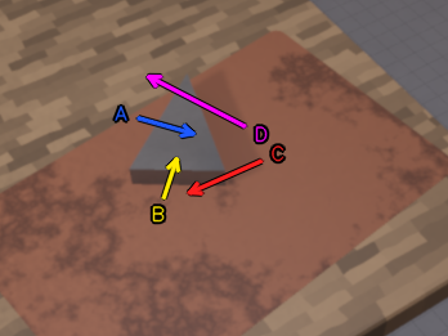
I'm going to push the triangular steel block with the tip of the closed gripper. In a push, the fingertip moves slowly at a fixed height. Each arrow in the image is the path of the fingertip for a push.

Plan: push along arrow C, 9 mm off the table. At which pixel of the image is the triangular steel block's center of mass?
(181, 143)

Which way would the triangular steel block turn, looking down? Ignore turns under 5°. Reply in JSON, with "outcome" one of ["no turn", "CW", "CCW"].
{"outcome": "CW"}
